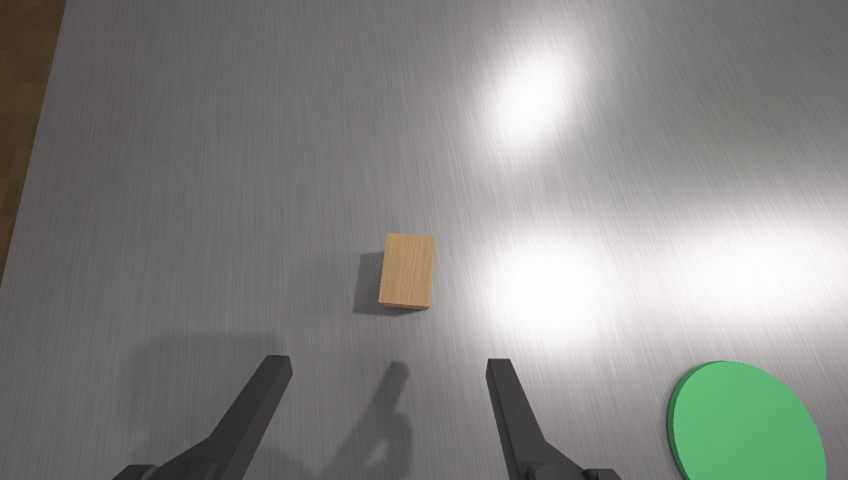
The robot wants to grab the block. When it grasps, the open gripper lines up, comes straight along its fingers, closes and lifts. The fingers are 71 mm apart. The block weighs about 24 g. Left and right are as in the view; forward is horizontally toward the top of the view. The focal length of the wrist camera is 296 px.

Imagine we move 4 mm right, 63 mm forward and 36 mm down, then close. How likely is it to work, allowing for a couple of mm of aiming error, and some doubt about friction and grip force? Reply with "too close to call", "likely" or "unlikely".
too close to call

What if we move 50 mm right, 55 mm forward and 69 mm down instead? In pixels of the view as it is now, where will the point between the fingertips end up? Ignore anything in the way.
(479, 258)

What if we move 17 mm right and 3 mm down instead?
(436, 365)
